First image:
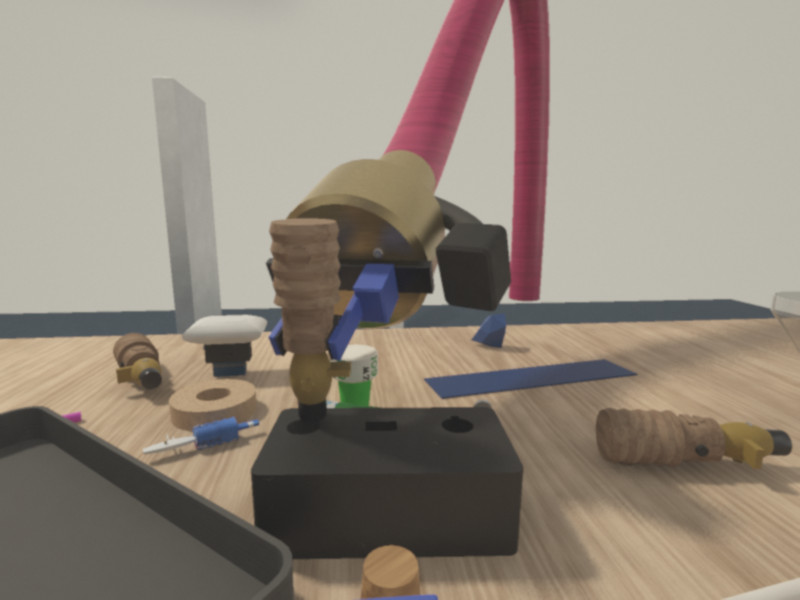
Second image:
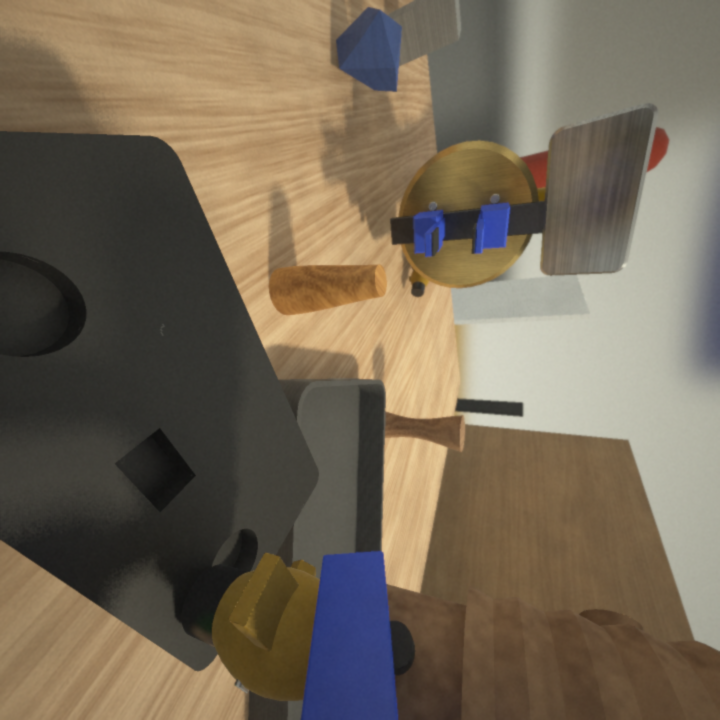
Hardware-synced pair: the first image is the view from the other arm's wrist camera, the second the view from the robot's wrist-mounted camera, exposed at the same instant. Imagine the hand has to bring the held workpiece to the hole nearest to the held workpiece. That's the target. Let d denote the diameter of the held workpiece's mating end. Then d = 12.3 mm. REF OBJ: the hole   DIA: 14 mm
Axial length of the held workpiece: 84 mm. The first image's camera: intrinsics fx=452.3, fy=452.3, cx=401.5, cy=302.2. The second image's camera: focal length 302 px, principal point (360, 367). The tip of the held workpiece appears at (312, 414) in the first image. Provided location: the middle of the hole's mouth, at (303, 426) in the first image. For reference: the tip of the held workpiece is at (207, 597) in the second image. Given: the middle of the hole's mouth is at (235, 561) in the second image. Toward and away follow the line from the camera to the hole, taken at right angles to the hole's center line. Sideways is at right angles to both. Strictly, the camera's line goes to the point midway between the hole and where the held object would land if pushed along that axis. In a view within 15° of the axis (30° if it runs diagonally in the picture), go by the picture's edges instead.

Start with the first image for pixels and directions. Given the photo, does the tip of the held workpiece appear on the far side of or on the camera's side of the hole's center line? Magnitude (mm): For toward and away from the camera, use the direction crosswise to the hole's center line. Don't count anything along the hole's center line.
7.8 mm to the far side
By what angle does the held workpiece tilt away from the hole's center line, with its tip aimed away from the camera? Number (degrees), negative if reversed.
4.0
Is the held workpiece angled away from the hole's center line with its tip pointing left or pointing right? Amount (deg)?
0.5° right
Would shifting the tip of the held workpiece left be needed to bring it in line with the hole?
yes
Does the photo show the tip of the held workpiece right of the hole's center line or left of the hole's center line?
right
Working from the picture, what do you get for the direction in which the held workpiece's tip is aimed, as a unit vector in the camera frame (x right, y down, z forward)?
[-0.01, 0.96, 0.27]
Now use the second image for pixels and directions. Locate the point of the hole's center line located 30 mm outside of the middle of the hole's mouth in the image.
(346, 607)
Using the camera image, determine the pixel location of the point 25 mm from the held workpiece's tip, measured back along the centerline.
(308, 635)
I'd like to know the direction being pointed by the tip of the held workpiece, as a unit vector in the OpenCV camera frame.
[-0.92, 0.02, 0.39]
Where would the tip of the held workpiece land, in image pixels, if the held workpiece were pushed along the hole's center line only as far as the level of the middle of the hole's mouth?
(203, 595)
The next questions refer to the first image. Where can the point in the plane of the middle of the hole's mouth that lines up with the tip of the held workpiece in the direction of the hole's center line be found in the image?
(312, 417)
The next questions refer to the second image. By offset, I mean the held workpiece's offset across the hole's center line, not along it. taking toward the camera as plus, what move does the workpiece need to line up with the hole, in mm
-4.1 mm
